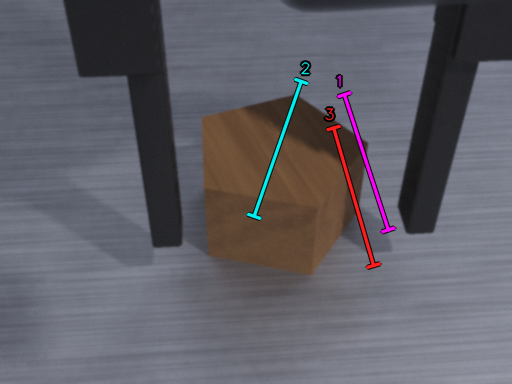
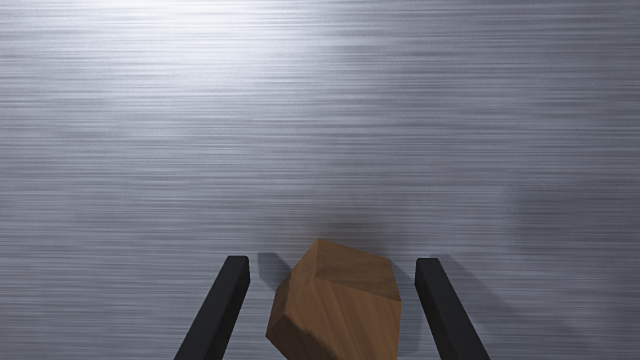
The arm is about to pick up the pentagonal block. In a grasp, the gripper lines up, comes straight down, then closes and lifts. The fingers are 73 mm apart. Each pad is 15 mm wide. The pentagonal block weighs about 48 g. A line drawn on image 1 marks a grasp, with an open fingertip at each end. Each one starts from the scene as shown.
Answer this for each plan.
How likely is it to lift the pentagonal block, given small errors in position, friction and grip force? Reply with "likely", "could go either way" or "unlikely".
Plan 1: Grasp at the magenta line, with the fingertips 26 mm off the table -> unlikely
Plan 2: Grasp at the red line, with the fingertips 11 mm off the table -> unlikely
